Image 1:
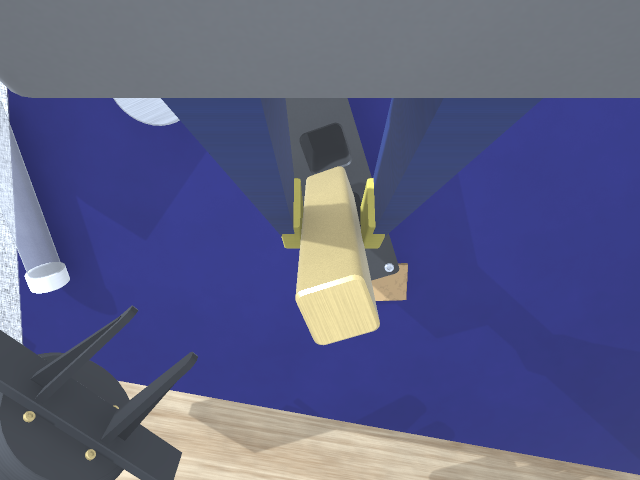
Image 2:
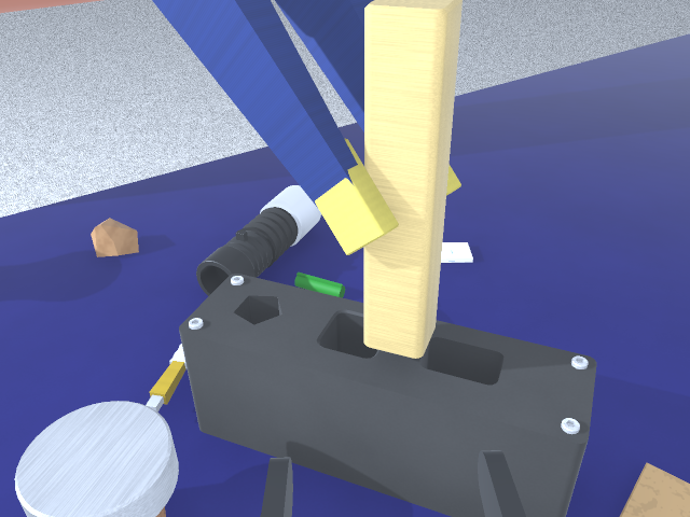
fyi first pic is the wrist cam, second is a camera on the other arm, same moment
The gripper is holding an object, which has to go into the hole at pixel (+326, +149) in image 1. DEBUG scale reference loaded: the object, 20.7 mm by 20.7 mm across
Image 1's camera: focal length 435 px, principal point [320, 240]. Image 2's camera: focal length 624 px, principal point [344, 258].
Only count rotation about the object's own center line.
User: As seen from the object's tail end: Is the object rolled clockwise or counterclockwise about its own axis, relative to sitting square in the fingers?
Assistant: counterclockwise
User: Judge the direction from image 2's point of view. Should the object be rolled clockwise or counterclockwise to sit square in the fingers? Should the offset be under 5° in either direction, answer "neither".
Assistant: clockwise
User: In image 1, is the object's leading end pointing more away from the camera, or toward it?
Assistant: away
